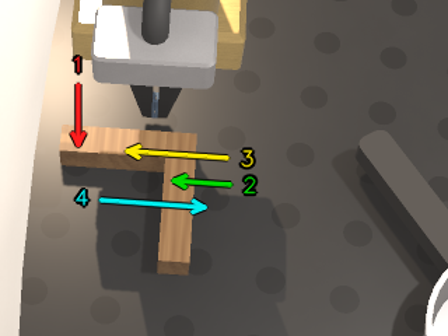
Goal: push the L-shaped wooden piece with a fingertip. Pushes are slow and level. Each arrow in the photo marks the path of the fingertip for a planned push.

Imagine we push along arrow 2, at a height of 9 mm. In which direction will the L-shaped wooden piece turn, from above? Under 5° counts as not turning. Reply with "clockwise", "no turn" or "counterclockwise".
no turn
